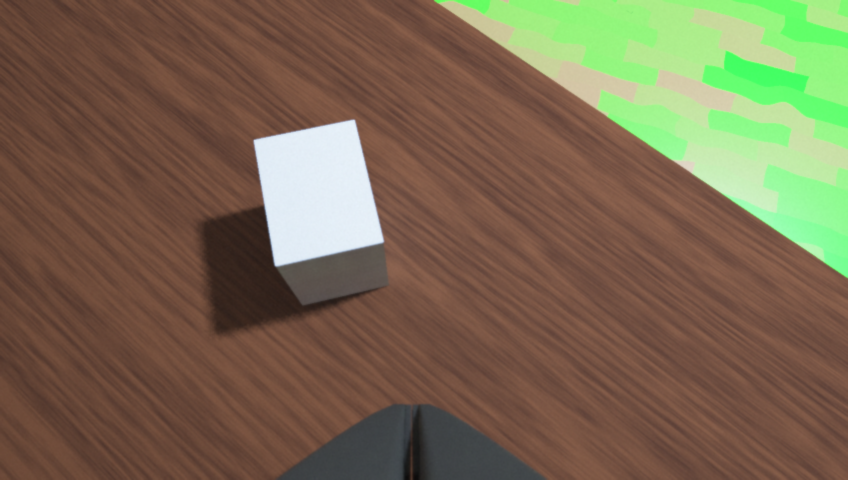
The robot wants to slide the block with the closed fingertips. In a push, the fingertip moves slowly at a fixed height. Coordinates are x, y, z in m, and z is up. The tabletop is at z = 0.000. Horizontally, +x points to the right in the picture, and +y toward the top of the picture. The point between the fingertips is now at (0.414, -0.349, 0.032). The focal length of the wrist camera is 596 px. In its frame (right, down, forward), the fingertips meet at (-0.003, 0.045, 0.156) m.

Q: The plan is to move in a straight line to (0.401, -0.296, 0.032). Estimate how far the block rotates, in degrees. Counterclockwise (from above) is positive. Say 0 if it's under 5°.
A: 14

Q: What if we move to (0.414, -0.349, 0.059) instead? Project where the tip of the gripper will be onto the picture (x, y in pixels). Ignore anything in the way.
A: (411, 402)

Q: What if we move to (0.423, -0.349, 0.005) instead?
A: (441, 419)

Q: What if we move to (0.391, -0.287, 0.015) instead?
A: (342, 219)
